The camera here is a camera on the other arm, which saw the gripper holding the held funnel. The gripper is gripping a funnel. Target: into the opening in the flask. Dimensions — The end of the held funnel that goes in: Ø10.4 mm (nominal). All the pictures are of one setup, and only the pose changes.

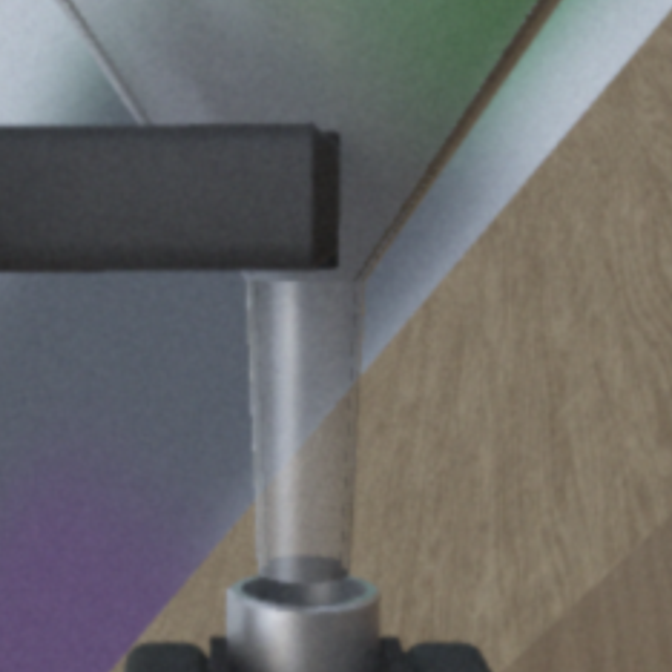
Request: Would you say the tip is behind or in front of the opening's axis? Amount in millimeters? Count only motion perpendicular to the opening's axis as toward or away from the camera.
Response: 0 mm
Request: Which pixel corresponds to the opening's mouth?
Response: [303, 588]

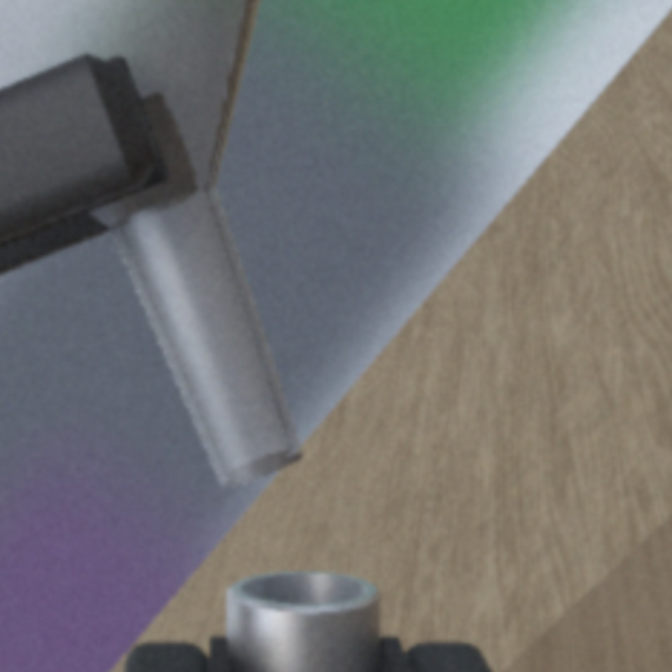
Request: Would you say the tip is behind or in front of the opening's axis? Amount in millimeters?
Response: behind, 6 mm
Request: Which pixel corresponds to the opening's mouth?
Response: [303, 588]

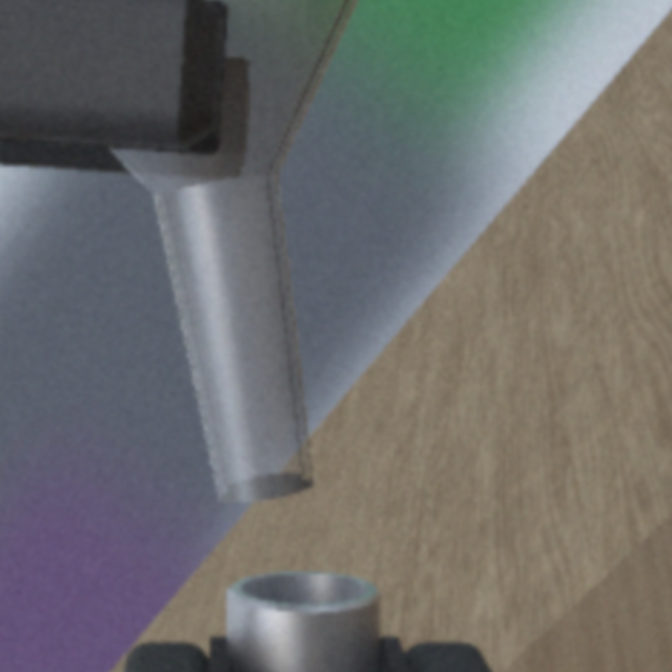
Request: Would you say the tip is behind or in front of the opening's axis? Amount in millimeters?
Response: in front, 5 mm
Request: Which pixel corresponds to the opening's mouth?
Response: [303, 588]

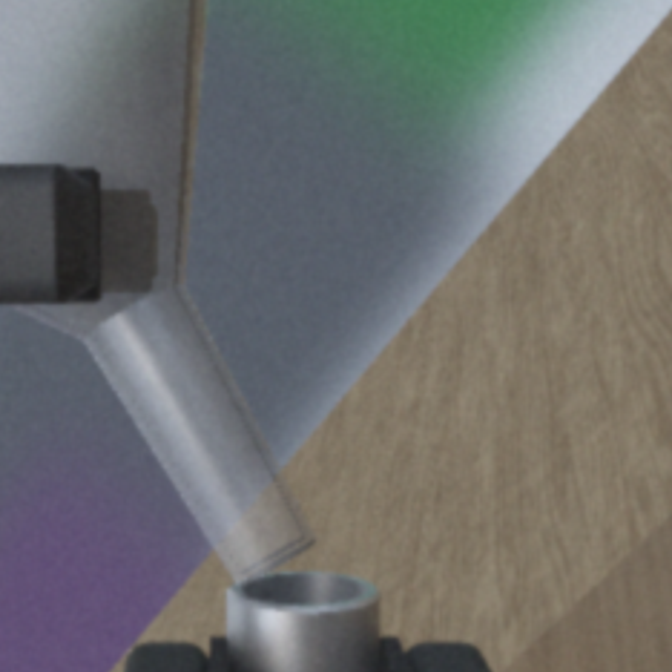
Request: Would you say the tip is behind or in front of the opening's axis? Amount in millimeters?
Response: 0 mm
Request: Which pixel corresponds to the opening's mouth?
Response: [303, 588]
